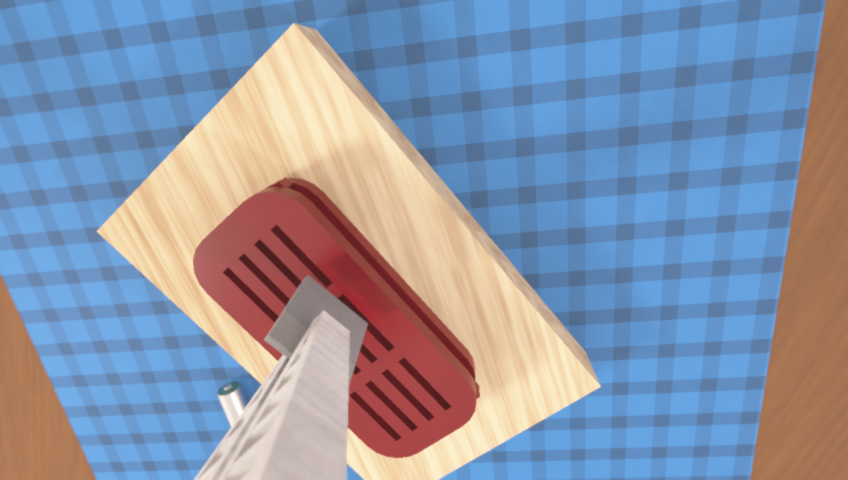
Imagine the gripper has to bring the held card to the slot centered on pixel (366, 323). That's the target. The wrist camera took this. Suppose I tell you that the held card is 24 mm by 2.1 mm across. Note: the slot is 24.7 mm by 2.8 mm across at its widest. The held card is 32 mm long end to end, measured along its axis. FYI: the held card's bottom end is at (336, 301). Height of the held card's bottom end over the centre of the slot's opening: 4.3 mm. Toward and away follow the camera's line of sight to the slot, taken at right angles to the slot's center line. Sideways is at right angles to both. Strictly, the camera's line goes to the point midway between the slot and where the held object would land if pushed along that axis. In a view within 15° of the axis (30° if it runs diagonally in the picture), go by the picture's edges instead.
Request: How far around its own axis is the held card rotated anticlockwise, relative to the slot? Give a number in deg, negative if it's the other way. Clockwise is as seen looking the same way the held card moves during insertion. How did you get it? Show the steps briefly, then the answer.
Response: Across its leading end, its midline runs from (305, 276) to (365, 325)
Matched to the slot, that would run from (308, 274) to (363, 327)
So it's rolled about 6° anticlockwise
=> 6

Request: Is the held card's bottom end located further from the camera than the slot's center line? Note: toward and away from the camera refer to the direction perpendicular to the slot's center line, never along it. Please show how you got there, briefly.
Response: Leading end at (336, 301), slot at (366, 323)
Gap along the axis ≈ 4.3 mm
Pushed straight in, it lands at (340, 295)
Its miss has a component of 15.1 px nearer to the camera
Scale that way ≈ 2.73 px/mm
Offset = 15.1 / 2.73 = 5.5 mm
=> No

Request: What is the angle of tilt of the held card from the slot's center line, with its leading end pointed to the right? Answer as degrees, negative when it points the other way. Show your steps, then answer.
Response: Leading end at (336, 301)
10 mm back along its center line: (328, 318)
If it were straight, that would be at (327, 317)
The difference has a component of 1.4 px to the right
At about 3.51 px/mm, that's 1.4 / 3.51 = 0.4 mm
Its rear end leans asin(0.4 / 10) = 2° that way, so its leading end points to the left
=> -2
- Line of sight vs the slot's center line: 33 deg
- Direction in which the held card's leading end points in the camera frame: [0.05, -0.38, 0.92]
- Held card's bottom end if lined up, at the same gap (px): (363, 330)
